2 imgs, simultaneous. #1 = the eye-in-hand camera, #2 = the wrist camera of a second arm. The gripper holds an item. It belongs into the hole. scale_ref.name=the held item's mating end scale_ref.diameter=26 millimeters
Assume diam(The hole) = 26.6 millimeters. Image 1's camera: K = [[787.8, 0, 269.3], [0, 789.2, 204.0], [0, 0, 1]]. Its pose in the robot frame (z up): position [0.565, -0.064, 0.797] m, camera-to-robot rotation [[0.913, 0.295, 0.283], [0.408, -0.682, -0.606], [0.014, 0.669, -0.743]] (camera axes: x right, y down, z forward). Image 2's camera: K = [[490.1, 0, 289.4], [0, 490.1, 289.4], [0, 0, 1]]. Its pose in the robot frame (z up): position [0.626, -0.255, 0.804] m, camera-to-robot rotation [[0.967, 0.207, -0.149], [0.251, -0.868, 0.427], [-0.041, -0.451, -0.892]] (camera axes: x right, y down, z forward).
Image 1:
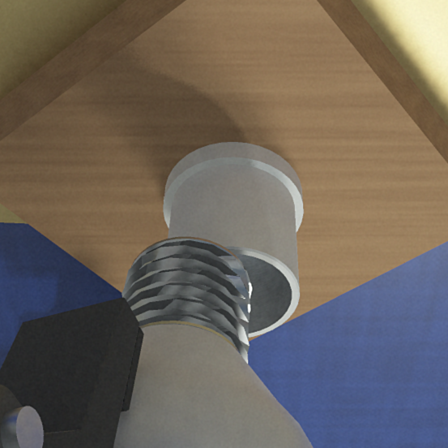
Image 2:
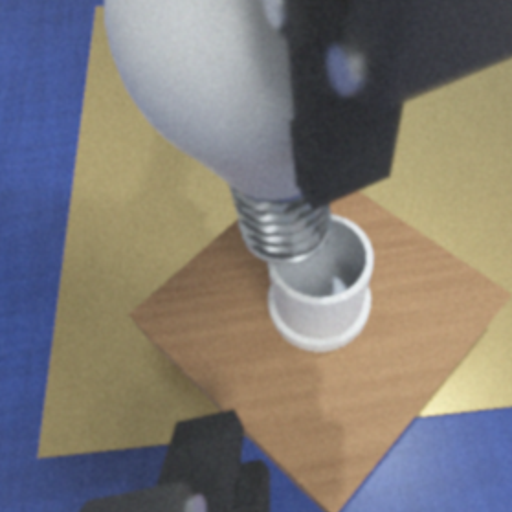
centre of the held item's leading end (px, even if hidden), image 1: [189, 282]
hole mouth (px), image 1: [230, 296]
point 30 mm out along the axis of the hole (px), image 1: [227, 417]
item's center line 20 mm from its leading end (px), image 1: [179, 353]
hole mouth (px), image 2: [320, 255]
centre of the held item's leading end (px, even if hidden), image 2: [286, 230]
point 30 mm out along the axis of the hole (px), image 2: [322, 188]
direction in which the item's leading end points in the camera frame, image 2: [0.08, 0.55, 0.83]
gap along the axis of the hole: 3.2 mm
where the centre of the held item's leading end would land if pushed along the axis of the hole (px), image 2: [287, 237]
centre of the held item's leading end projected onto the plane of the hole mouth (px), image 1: [190, 271]
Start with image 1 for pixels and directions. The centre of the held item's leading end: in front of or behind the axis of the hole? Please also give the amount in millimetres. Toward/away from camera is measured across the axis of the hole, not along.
in front, 7.3 mm
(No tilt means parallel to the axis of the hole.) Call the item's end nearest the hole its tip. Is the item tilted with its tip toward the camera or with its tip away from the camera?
It's tilted 7° with its tip away from the camera.
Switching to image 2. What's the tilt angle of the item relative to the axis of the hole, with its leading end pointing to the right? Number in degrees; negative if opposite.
2
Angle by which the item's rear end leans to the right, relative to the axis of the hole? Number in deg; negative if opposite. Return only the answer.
-2
